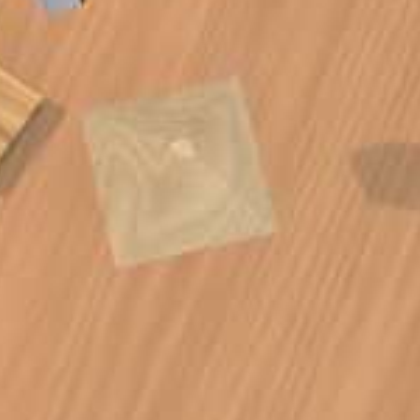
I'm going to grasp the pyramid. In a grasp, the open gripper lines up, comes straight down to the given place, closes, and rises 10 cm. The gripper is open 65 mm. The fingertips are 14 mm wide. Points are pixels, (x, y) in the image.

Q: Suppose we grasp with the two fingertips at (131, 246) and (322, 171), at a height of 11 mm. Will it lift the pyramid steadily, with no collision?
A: No
